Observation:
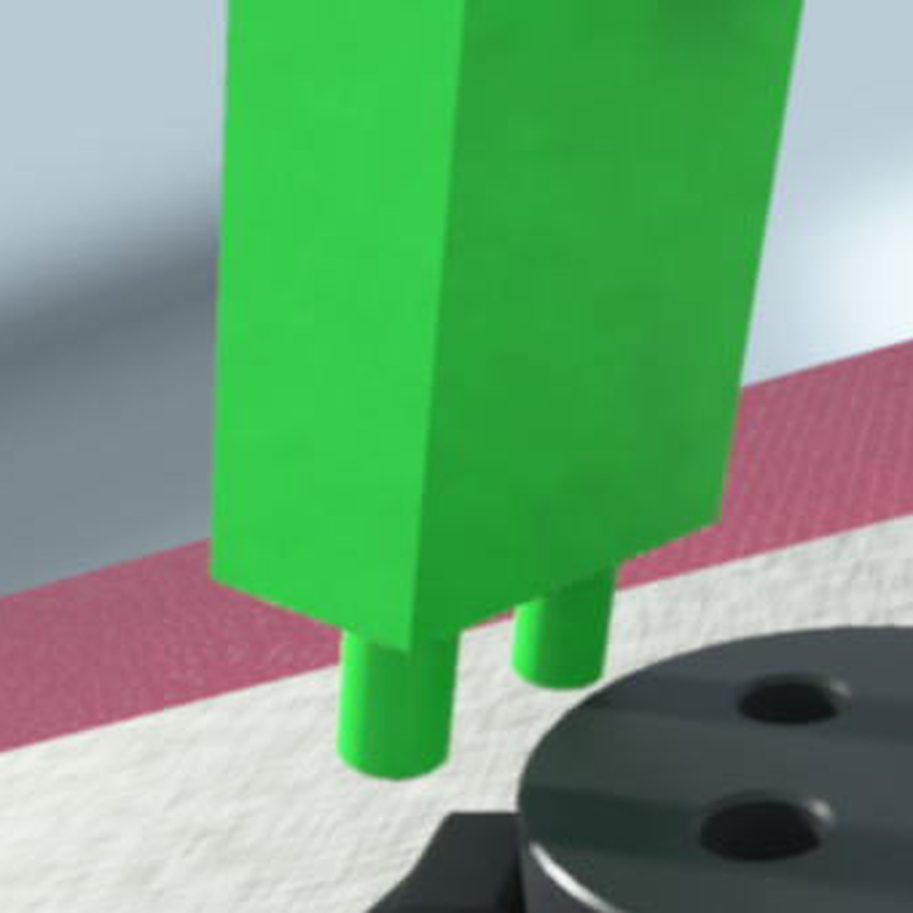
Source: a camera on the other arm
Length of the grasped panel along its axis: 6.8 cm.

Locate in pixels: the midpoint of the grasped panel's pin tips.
[480, 714]

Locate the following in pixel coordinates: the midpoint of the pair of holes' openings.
[778, 755]

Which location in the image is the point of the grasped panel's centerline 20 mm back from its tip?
[511, 431]

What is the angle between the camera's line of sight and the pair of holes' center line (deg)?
63

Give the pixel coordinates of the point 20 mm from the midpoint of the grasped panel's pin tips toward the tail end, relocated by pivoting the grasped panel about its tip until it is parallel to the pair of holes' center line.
[447, 426]

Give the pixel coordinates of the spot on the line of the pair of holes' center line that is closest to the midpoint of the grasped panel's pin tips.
[778, 735]

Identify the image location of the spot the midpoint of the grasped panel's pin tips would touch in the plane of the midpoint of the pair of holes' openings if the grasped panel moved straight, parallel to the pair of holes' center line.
[483, 733]

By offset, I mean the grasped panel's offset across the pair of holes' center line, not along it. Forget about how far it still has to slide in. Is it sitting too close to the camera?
No

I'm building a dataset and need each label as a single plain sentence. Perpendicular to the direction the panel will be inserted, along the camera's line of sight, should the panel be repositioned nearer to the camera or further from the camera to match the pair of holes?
It should be repositioned nearer to the camera.

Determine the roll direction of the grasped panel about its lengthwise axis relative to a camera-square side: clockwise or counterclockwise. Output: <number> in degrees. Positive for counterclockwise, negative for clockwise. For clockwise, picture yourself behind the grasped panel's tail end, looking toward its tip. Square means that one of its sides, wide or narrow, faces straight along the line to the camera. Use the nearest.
-33

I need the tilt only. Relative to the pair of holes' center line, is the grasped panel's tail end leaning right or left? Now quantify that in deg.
11° right

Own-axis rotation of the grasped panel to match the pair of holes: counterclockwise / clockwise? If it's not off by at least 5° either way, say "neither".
Counterclockwise

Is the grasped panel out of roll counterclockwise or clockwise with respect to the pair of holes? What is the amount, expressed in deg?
20° clockwise
